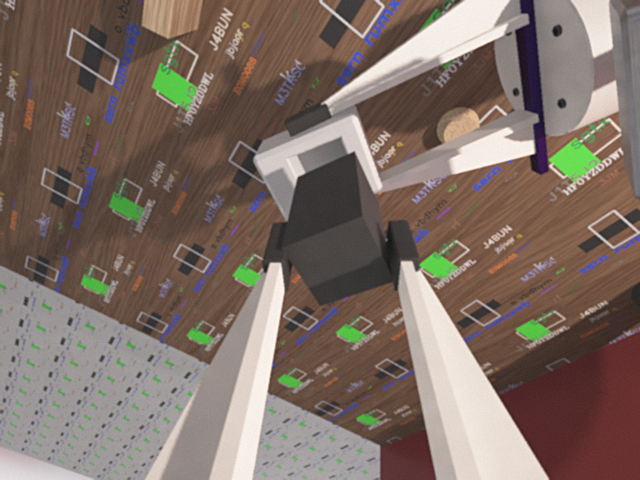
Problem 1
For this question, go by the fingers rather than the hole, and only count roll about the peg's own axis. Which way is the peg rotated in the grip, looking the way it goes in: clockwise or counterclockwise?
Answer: counterclockwise

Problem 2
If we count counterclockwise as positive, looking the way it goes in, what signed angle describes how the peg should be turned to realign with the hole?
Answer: -3°

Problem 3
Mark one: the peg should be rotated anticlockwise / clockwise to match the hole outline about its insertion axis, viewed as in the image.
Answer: clockwise

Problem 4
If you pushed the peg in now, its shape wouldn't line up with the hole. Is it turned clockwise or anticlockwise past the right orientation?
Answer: It's turned anticlockwise past it.

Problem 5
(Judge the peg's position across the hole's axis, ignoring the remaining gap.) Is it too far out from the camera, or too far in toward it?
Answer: Too far in toward the camera, 3.2 mm.

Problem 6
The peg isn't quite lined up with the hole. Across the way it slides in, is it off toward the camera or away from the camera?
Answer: toward

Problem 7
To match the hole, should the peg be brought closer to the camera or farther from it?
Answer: Farther

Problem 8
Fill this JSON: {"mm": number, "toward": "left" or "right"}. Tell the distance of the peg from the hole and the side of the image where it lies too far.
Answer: {"mm": 7.0, "toward": "right"}

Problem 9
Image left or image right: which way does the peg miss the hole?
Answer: Image right

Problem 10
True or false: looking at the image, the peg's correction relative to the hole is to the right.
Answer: False
